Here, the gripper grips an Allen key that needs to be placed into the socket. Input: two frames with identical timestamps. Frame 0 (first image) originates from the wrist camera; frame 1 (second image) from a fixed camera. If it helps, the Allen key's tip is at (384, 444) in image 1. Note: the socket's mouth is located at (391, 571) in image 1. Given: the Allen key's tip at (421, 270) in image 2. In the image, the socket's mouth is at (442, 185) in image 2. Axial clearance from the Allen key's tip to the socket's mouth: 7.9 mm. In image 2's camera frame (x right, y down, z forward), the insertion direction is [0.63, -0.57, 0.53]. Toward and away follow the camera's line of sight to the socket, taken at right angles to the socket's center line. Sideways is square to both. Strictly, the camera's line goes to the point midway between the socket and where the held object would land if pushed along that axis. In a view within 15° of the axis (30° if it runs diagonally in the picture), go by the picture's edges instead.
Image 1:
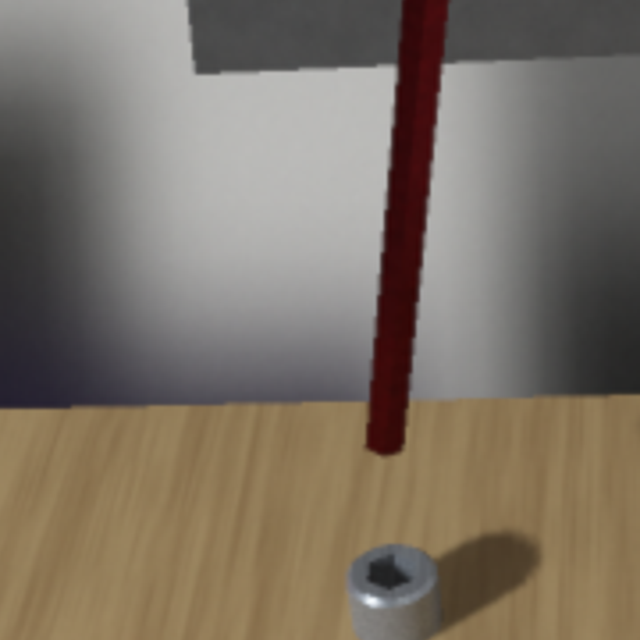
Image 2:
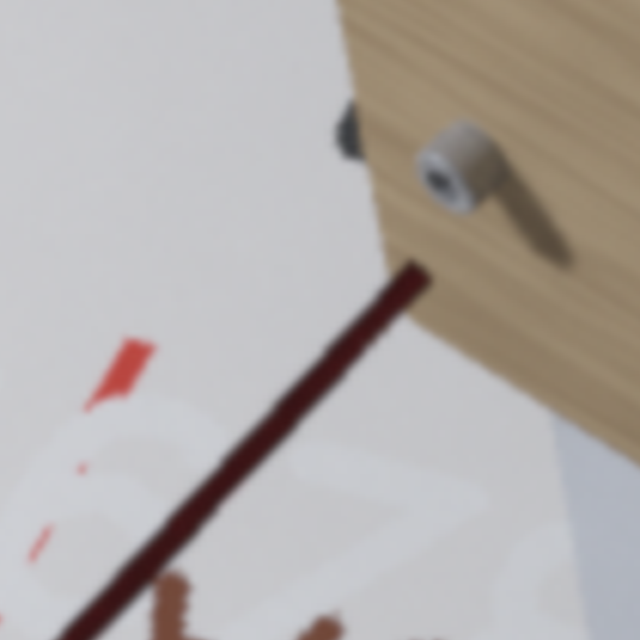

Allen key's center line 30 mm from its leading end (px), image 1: (417, 85)
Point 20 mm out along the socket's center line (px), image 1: (361, 348)
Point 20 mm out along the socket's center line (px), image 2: (281, 337)
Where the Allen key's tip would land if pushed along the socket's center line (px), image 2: (484, 211)
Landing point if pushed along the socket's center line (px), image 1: (395, 527)

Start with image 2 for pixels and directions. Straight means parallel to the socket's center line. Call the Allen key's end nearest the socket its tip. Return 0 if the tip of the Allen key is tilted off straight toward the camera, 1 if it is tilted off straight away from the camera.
0

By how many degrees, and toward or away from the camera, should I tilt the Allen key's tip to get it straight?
9.6 degrees, away from the camera.

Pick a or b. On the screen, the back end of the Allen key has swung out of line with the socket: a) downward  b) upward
a

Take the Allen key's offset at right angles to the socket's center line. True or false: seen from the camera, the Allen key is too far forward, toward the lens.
True

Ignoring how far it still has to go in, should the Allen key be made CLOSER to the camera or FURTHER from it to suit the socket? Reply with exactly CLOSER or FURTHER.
FURTHER

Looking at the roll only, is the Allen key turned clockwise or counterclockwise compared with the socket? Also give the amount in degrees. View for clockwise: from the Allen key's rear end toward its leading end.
Counterclockwise, 2.2°

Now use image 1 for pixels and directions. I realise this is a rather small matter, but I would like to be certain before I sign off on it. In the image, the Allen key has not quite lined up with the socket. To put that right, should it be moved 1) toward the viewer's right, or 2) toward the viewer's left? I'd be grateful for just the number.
2

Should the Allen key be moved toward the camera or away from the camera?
toward the camera

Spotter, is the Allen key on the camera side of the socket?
No
